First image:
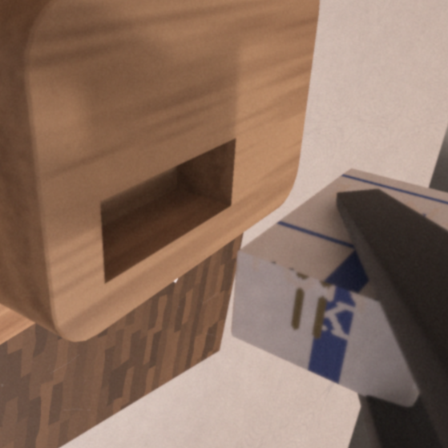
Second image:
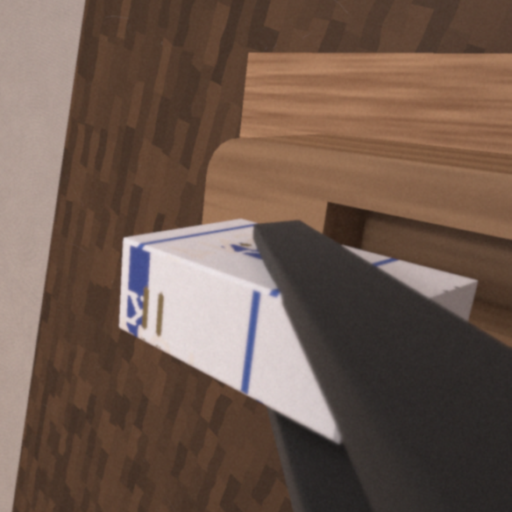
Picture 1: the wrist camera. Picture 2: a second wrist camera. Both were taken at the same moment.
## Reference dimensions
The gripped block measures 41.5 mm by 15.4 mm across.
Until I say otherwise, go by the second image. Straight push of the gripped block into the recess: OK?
Yes. It's lined up and straight, so slide it straight in.
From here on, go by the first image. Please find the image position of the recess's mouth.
(176, 204)
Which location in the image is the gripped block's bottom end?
(295, 242)
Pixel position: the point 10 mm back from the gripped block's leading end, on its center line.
(348, 260)
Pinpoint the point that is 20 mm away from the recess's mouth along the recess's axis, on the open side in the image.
(264, 234)
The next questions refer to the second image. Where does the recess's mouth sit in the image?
(419, 265)
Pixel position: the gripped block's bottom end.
(335, 290)
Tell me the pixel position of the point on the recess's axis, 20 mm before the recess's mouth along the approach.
(357, 283)
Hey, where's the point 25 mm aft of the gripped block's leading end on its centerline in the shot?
(230, 321)
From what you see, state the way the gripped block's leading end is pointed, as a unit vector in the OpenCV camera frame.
[0.80, -0.18, 0.57]
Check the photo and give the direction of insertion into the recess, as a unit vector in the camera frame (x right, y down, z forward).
[0.80, -0.18, 0.57]
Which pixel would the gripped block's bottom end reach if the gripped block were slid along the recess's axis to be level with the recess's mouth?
(417, 266)
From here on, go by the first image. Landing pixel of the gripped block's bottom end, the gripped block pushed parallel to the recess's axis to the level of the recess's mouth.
(177, 202)
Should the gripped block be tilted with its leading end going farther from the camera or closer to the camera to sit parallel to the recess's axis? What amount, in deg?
0°
